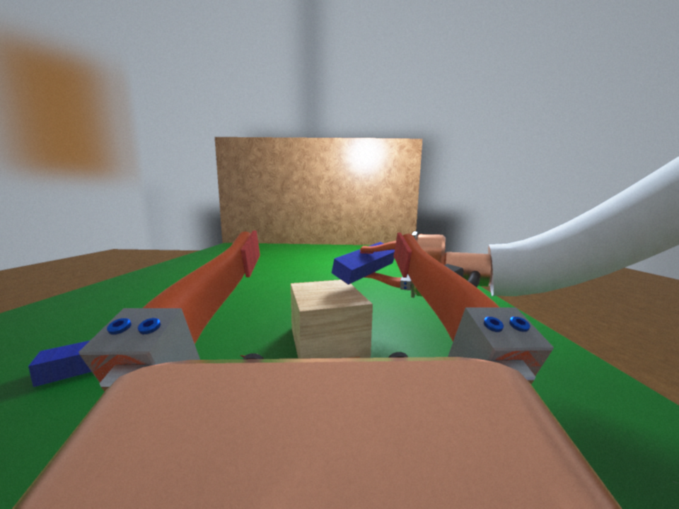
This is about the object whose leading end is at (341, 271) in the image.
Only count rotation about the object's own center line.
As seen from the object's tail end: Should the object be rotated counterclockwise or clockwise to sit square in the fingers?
Clockwise
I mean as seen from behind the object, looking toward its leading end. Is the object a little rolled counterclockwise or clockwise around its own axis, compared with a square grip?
Counterclockwise
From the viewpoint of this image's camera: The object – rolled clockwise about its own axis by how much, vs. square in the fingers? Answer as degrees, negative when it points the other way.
19.1
